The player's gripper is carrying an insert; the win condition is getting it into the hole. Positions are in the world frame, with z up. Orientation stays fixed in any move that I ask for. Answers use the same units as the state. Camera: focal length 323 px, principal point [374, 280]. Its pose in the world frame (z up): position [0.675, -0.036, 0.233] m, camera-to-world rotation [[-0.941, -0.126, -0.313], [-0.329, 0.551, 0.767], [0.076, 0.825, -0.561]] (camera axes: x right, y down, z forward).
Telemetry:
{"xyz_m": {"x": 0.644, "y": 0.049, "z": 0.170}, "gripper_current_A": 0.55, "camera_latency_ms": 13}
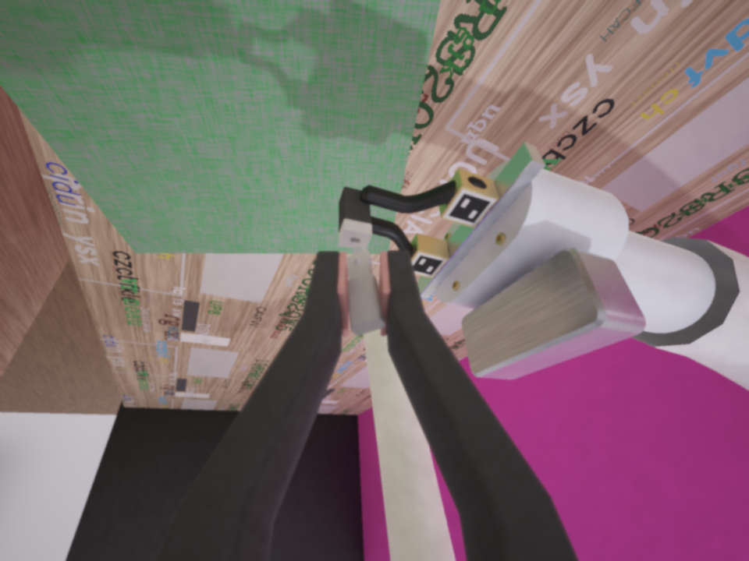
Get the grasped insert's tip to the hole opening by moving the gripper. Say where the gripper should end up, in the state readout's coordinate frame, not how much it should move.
{"x": 0.644, "y": 0.051, "z": 0.165}
